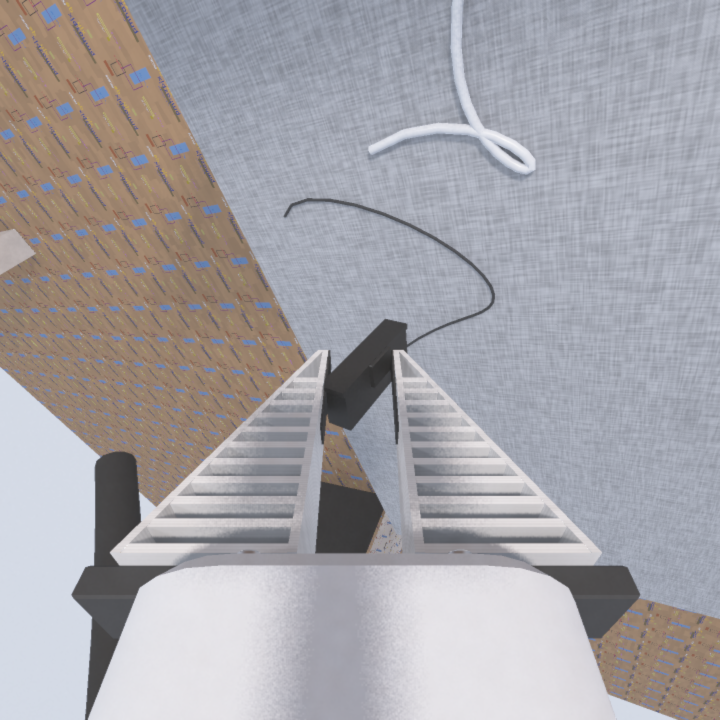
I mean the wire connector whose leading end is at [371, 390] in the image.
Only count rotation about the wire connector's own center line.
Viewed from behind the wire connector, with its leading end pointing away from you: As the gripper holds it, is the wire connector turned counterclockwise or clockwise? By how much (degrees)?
Clockwise, 31°

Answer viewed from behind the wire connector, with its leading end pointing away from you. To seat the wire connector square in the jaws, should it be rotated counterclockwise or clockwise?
Counterclockwise

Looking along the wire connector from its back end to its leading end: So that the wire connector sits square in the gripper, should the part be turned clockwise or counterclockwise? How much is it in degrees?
Counterclockwise, 31°

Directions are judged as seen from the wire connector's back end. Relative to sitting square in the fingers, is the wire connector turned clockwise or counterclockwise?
Clockwise
